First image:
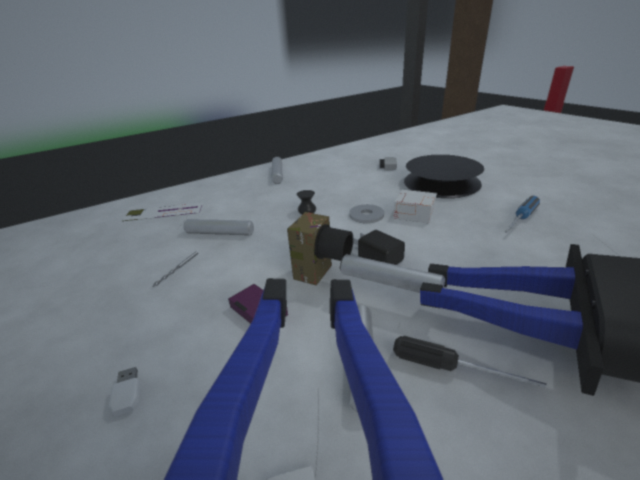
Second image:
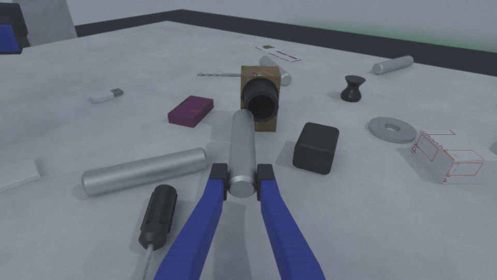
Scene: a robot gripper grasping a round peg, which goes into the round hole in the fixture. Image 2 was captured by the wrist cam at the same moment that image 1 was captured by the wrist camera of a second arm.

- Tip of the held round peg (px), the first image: (342, 263)
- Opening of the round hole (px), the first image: (347, 246)
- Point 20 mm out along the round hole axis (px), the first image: (369, 251)
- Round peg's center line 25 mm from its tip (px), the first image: (370, 270)
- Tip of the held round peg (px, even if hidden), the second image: (243, 117)
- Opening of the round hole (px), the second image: (261, 107)
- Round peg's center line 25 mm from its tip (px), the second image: (242, 133)
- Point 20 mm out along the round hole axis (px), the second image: (262, 119)
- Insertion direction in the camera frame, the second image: [-0.01, -0.55, 0.83]
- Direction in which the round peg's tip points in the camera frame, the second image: [-0.01, -0.55, 0.83]
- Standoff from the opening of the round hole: 1.2 mm
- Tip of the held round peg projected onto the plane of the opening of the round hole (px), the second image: (243, 116)
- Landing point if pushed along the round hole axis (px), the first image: (341, 263)
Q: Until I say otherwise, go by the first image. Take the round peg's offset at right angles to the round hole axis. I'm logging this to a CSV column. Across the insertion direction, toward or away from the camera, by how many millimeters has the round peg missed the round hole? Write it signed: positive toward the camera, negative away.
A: 6.5
